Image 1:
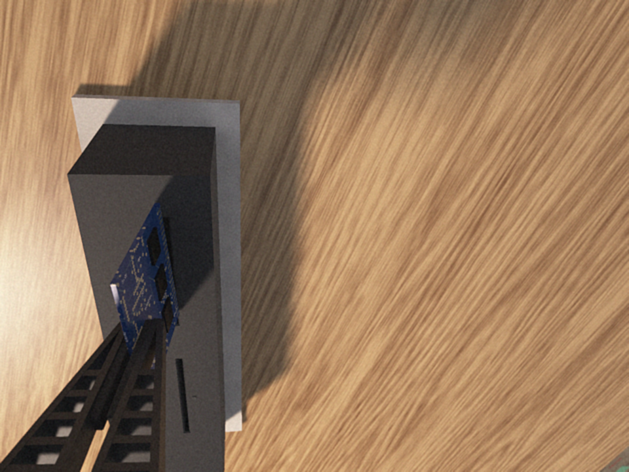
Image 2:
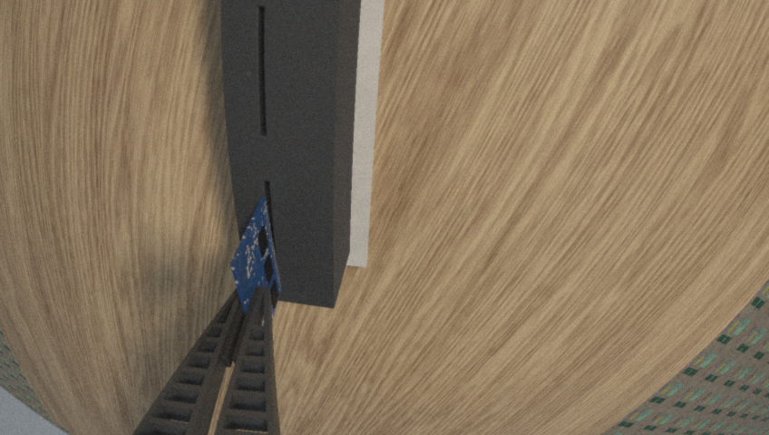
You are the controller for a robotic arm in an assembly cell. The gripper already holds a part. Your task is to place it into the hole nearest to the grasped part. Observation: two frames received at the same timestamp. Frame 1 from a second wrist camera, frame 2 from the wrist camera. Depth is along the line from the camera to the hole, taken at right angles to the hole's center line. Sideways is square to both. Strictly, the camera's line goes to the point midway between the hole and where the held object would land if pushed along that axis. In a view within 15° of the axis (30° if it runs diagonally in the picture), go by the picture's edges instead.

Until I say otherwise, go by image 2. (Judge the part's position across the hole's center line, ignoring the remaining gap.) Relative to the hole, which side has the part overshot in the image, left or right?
Right
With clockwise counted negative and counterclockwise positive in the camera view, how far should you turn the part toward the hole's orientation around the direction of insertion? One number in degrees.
-4°
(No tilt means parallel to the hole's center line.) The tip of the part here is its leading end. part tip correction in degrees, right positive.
6
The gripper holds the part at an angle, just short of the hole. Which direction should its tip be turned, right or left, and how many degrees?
Right, 6 degrees
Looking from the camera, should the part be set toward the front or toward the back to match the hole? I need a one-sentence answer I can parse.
It should be set toward the front.
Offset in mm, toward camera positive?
-5.4 mm
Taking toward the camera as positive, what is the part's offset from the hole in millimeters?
-5.4 mm
